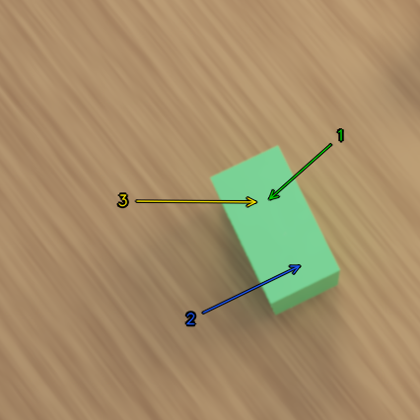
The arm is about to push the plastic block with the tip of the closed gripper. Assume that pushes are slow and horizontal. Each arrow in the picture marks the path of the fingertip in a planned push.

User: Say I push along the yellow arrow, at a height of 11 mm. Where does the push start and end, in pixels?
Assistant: From (136, 201) to (255, 202)

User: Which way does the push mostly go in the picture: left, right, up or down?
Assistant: right

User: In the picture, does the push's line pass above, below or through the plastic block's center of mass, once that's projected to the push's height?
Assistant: Above it

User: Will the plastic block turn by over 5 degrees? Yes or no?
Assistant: Yes
